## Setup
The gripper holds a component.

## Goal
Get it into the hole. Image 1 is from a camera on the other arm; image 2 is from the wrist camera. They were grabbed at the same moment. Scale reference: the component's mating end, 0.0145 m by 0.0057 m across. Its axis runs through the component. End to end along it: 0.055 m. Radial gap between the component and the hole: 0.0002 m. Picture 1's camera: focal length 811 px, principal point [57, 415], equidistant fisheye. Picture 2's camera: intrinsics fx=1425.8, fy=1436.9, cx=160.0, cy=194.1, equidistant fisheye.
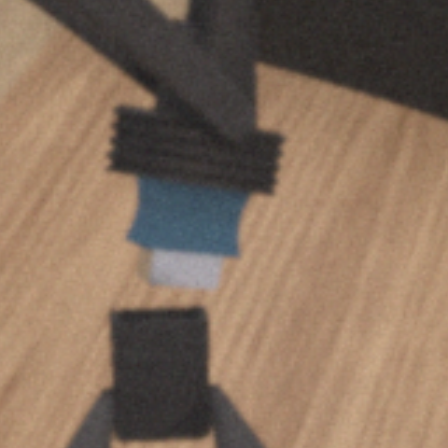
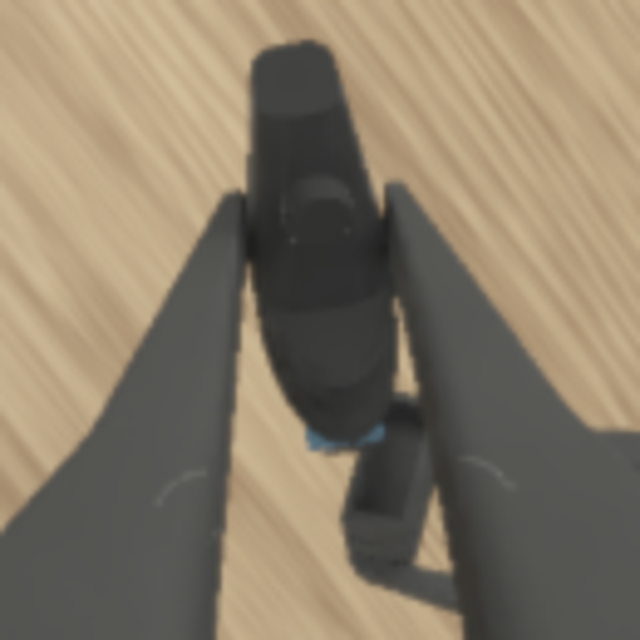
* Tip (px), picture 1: [176, 283]
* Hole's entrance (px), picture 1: [158, 314]
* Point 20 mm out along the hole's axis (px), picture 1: [153, 204]
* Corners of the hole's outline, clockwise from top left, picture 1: [116, 311], [198, 307], [201, 318], [116, 321]
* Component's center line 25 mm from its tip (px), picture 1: [199, 151]
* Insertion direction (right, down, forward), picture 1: [0.08, 0.90, 0.42]
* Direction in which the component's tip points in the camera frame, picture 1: [-0.14, 0.92, 0.38]
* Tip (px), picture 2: [337, 407]
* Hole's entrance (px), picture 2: [392, 458]
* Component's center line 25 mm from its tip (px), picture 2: [321, 278]
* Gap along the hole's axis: 3.4 mm
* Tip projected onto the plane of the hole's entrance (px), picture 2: [339, 417]
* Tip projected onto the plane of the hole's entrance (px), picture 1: [177, 300]
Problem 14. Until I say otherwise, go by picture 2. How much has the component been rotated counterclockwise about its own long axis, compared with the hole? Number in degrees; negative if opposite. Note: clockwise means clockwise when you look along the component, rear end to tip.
24
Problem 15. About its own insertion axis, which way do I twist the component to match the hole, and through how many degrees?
Clockwise, through 24 degrees.
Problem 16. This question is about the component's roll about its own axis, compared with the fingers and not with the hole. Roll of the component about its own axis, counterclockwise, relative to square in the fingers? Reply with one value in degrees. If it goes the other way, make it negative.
6
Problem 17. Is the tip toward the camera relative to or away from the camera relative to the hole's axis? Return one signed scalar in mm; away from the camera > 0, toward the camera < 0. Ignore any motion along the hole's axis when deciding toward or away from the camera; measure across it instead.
6.3
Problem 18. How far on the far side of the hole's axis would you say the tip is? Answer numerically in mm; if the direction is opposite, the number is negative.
6.3
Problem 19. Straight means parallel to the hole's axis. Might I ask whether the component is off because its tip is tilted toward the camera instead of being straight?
Yes
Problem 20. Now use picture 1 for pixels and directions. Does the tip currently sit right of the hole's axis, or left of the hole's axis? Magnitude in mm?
3.5 mm right
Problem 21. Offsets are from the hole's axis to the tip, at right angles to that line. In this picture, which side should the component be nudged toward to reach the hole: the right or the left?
It should be nudged toward the left.
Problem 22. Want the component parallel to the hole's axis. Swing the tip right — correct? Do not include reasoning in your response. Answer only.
Yes
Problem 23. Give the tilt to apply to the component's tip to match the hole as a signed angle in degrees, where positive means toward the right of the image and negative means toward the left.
+12°
